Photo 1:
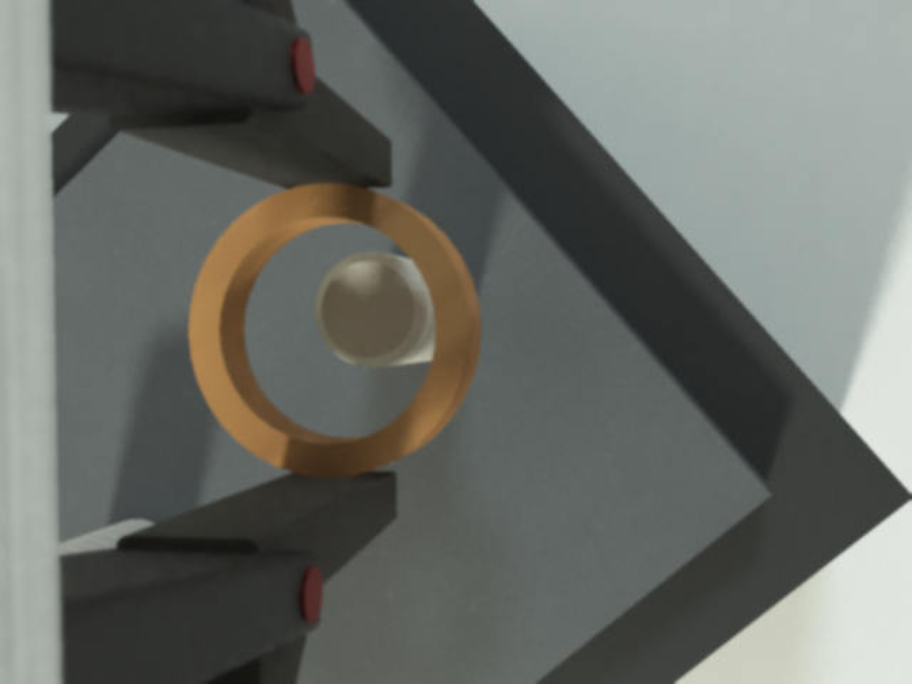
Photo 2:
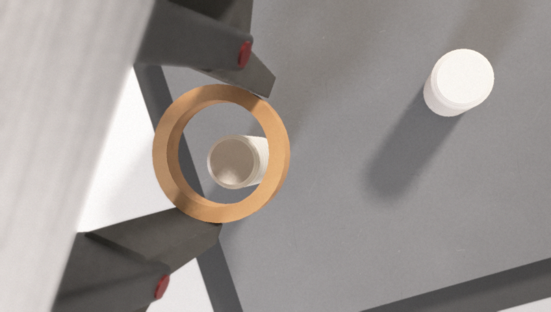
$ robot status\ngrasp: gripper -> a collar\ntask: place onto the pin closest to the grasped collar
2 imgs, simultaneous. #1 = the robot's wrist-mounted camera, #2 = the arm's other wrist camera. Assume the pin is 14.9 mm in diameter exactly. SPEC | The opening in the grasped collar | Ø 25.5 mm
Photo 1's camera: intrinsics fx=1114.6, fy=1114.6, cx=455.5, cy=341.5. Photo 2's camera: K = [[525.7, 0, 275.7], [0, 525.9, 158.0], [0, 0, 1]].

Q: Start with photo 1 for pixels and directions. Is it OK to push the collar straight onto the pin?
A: Yes. It's lined up and straight, so push it straight on.
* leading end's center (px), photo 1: (344, 330)
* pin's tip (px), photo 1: (367, 309)
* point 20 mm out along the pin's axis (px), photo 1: (315, 307)
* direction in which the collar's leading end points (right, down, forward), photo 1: [0.21, -0.01, 0.98]
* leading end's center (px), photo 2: (225, 153)
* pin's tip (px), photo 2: (231, 161)
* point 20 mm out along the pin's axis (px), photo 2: (206, 163)
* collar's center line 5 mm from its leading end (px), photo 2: (219, 153)
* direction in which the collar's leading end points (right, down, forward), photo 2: [0.20, -0.02, 0.98]
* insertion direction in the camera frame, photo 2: [0.21, -0.01, 0.98]
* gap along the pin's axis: 8.9 mm
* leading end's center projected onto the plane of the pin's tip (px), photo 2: (235, 153)
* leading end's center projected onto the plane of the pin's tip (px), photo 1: (366, 330)

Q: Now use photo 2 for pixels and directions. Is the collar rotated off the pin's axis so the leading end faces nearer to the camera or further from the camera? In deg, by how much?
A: 0°
